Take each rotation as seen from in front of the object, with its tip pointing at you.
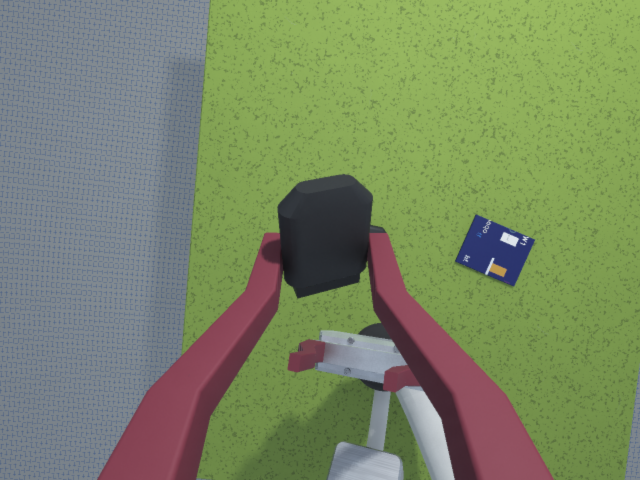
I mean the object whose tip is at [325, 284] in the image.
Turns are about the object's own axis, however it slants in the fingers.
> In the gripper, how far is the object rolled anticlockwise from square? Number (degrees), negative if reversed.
-20
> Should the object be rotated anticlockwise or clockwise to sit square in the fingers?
Anticlockwise
